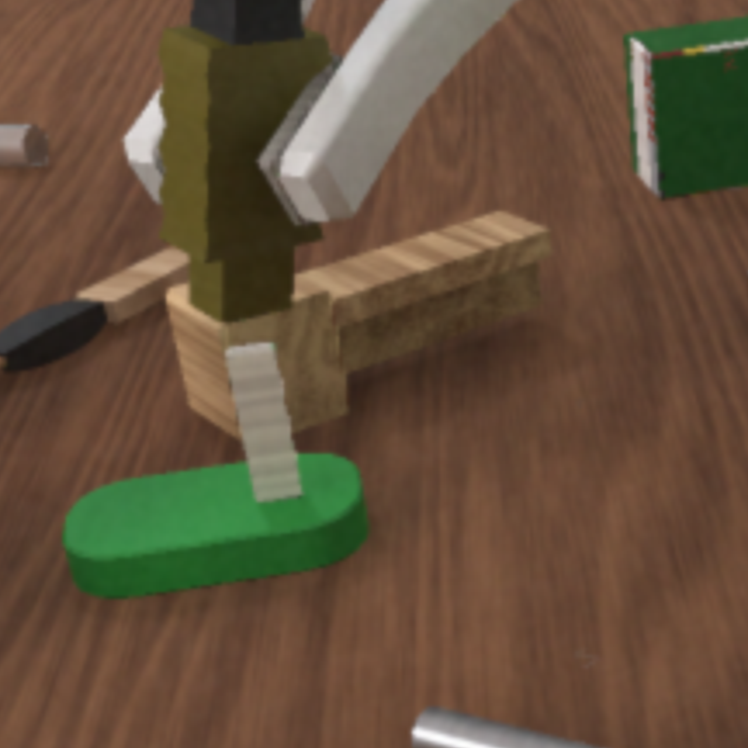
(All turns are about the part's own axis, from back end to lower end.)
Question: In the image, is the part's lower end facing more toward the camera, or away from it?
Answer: Away

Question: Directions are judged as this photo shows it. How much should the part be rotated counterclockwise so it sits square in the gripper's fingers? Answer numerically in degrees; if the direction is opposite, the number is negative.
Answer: 16

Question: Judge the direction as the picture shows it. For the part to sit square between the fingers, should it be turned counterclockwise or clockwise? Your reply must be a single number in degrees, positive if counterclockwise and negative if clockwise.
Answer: 16

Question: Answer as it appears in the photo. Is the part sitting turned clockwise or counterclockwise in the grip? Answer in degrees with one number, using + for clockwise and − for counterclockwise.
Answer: 16
